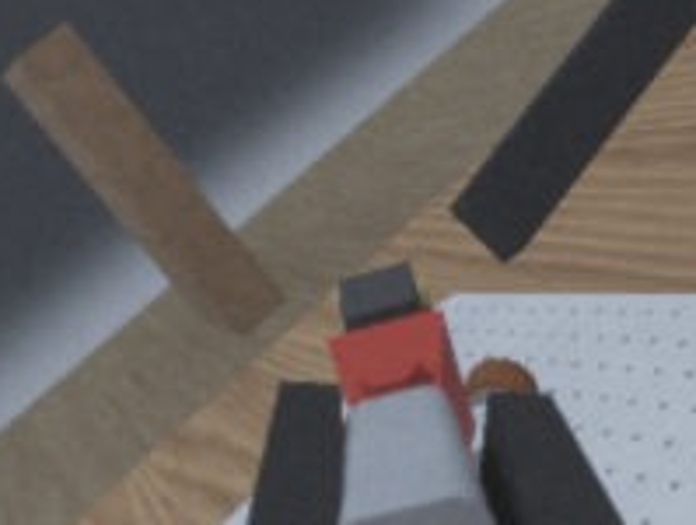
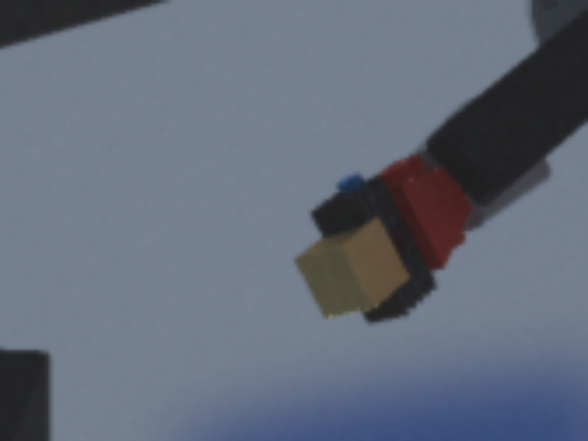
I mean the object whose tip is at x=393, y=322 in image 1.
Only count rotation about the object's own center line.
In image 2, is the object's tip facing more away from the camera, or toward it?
toward

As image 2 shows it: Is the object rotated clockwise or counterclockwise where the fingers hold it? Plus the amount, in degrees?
clockwise, 19°

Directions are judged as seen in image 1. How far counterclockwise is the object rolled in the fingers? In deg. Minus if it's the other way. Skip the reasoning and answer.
19
